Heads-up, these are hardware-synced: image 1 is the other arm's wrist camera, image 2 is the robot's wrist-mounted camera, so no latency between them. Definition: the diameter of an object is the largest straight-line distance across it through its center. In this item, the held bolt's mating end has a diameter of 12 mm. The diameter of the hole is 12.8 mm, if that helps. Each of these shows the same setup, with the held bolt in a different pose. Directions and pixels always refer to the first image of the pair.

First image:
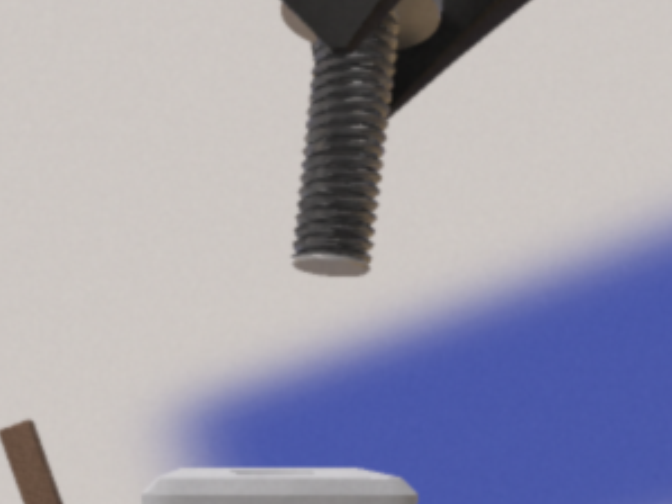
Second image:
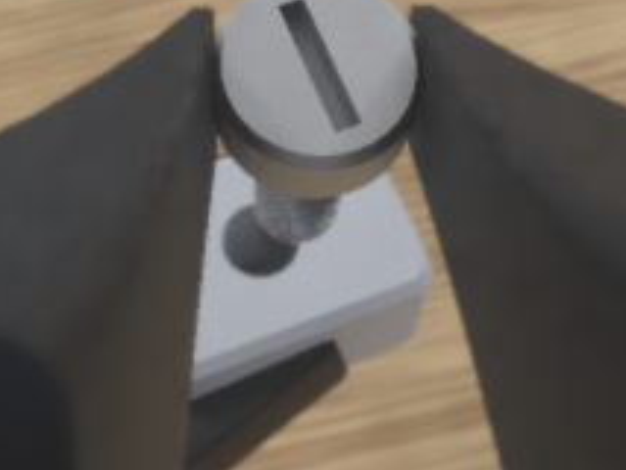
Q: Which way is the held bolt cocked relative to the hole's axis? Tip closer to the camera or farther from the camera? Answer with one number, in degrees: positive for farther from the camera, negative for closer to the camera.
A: -0.8
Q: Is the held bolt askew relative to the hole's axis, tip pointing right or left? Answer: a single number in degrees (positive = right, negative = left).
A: -6.2
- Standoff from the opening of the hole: 29.5 mm

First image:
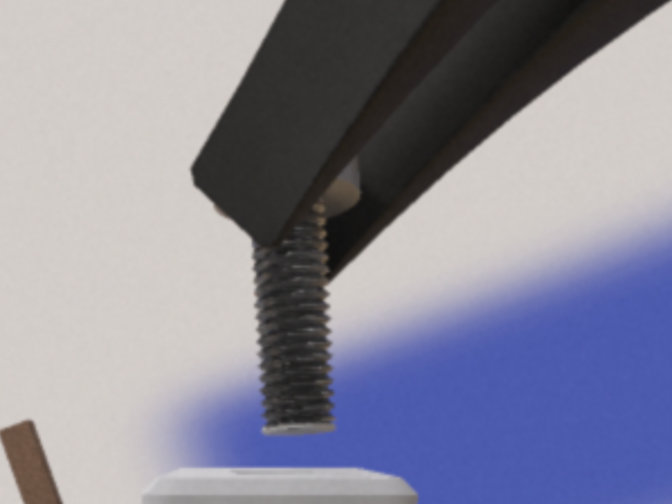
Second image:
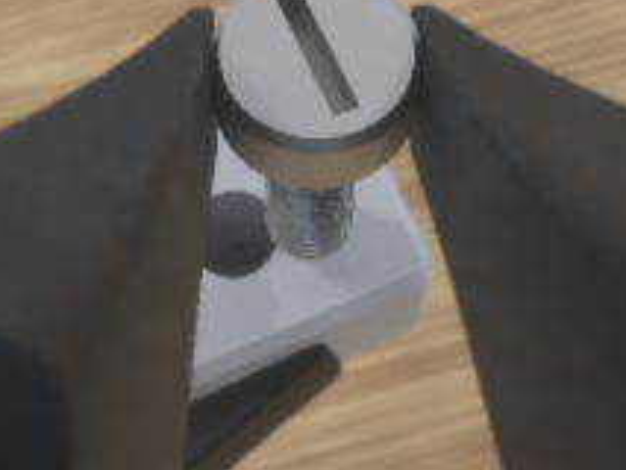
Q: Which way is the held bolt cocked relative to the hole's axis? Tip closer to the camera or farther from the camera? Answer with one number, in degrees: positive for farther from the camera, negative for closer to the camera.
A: -3.8
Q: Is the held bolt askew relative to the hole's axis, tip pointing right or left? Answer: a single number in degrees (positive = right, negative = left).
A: 3.4
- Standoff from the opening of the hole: 5.9 mm

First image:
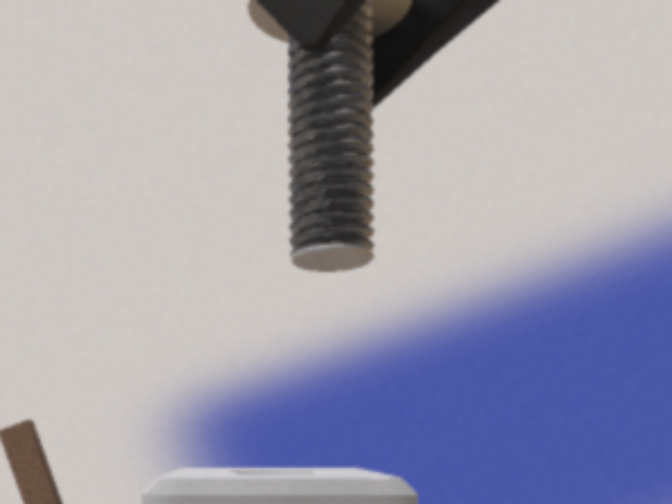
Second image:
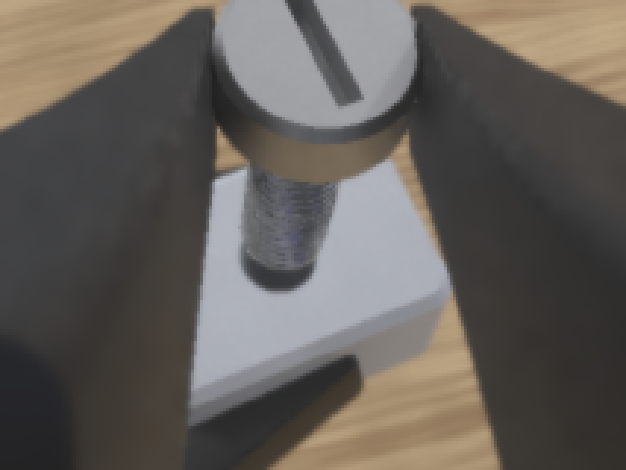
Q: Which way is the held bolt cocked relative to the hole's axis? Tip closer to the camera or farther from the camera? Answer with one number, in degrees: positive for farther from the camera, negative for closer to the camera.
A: -4.1
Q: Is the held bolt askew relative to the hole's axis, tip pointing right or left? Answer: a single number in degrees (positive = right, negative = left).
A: 0.9
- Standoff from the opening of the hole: 29.3 mm
